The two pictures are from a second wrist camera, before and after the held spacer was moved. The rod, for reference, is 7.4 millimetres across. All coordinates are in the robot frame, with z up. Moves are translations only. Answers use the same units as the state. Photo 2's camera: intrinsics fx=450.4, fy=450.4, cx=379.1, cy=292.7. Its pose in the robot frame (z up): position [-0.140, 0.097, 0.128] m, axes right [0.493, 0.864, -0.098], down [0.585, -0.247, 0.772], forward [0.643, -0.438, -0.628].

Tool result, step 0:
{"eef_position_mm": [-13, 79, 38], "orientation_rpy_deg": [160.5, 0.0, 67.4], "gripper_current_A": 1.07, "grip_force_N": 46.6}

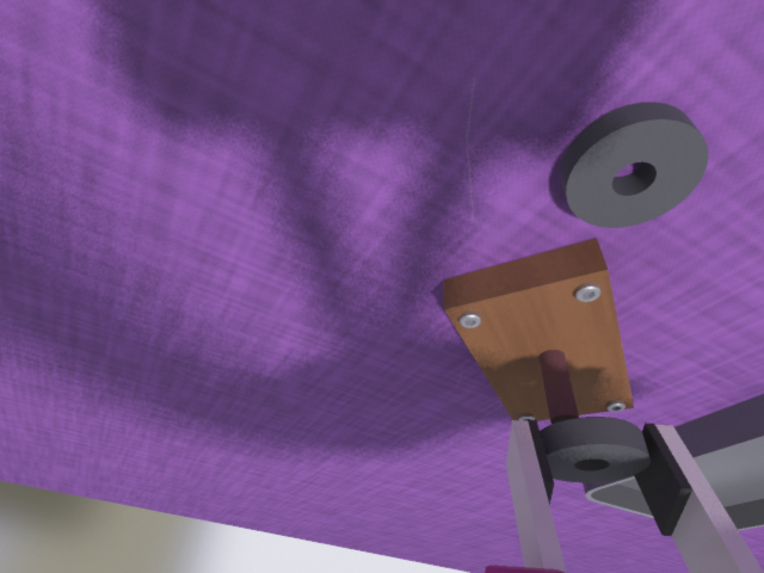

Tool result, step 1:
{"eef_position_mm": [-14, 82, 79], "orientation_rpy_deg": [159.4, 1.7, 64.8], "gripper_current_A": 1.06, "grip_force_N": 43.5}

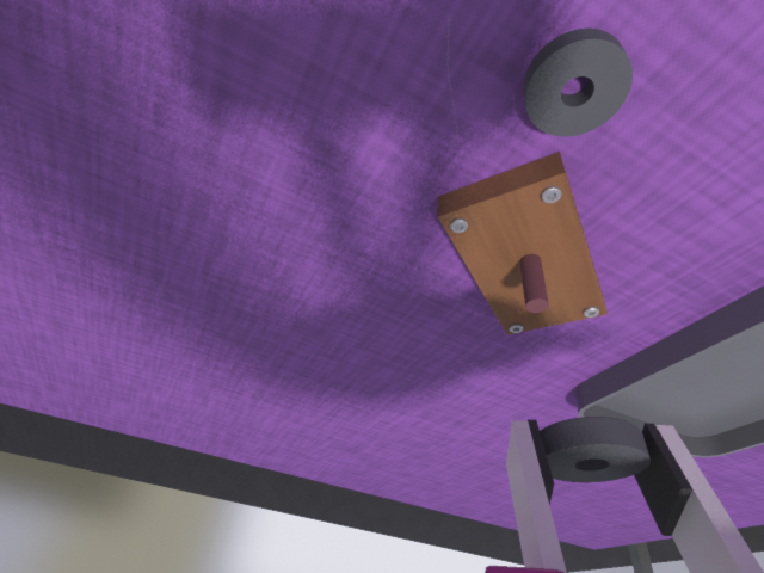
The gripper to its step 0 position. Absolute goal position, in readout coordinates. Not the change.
[-13, 79, 38]
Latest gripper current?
1.06 A
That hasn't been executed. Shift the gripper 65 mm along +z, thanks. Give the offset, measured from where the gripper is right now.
[0, 0, 65]
